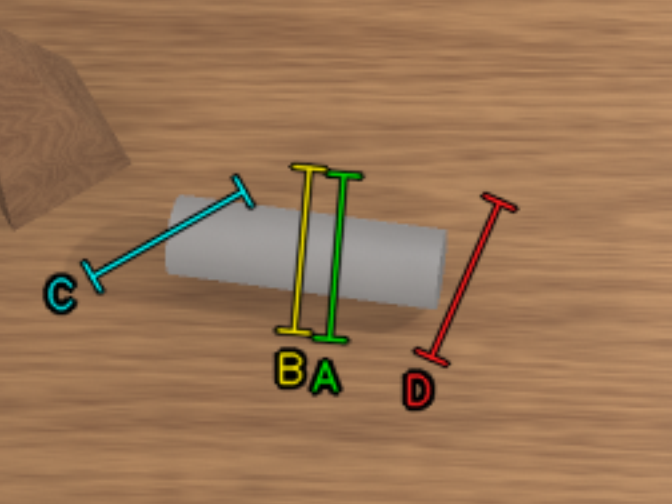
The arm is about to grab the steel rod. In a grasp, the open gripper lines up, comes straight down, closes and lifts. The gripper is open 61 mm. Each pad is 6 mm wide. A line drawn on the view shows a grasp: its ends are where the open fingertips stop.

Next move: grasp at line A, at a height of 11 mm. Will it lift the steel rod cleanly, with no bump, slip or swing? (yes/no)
yes
